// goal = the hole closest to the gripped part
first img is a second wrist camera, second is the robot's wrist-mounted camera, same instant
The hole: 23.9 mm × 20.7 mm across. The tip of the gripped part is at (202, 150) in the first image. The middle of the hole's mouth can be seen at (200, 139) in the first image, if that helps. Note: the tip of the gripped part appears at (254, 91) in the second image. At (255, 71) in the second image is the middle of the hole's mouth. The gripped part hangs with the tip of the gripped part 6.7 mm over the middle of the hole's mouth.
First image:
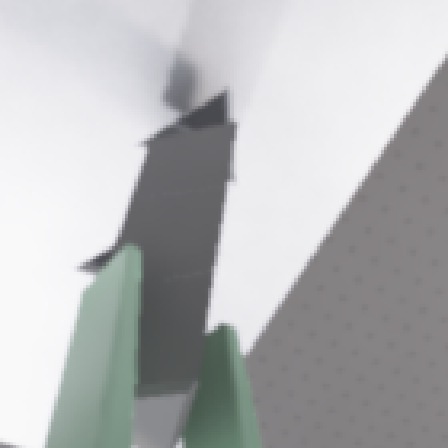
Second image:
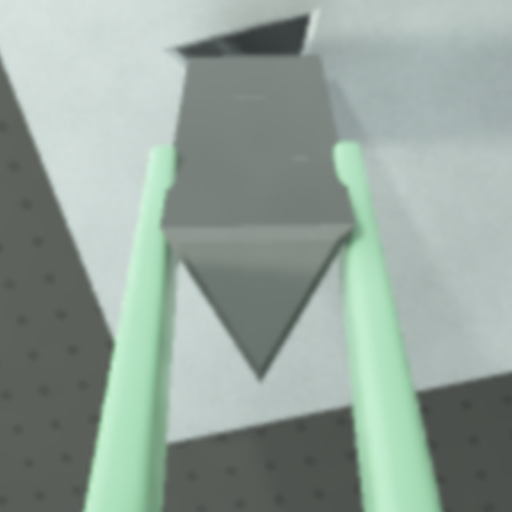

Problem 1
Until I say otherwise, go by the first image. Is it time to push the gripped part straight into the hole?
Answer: No. Swing the gripped part's back end 10.3° right, pivoting on its tip. Roll it 16.5° counterclockwise, as seen from its back end. Move the gripped part 0.9 mm farther from the camera. Then push it straight in.
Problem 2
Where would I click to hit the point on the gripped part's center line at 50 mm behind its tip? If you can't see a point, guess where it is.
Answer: (168, 303)
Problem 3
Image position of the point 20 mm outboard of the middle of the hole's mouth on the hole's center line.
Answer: (206, 185)
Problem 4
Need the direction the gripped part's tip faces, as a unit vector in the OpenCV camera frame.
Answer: [0.16, -0.46, 0.87]
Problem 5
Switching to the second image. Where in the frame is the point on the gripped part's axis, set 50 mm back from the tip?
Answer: (257, 202)
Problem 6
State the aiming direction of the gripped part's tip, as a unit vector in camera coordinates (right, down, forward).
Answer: [-0.01, -0.19, 0.98]
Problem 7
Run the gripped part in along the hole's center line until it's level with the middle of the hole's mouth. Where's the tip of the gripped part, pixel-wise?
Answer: (259, 74)
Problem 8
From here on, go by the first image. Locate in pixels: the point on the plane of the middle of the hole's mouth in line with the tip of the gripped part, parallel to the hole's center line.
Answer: (200, 136)
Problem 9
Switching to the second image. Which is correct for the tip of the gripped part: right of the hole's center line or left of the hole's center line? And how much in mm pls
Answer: Right, 0.7 mm
